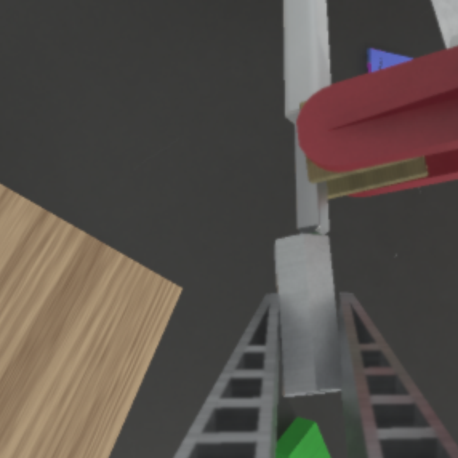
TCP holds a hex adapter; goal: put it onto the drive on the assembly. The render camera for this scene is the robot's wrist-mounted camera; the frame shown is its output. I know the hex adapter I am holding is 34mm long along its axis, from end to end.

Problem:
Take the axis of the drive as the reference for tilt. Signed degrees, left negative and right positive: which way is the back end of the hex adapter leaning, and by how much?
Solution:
+3°
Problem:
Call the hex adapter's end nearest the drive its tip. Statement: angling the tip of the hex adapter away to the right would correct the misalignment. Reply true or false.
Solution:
true
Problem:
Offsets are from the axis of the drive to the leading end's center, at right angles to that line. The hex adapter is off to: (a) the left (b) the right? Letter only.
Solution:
a
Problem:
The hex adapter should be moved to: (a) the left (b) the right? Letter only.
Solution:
b
